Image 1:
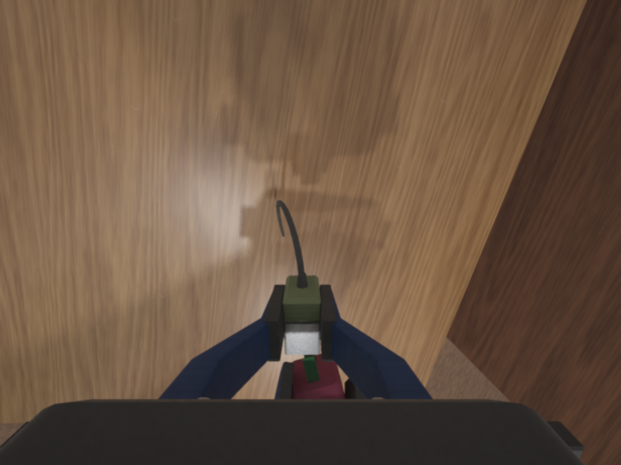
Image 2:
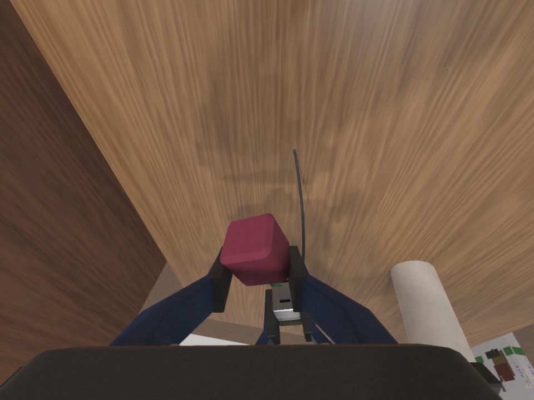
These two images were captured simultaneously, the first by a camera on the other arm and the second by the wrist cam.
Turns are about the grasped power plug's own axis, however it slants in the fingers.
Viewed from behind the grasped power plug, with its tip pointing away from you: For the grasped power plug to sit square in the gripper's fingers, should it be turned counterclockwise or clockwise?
counterclockwise
